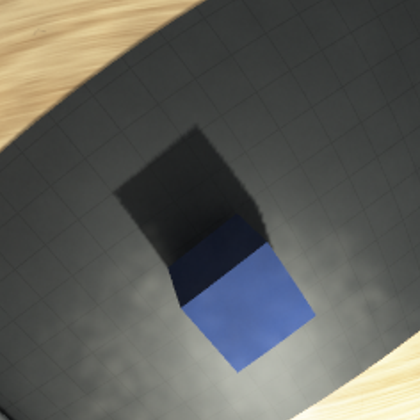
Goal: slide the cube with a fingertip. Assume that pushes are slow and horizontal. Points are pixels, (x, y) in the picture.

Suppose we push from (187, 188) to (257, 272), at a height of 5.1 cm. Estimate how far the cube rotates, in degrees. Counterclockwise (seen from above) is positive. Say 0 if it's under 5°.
-26
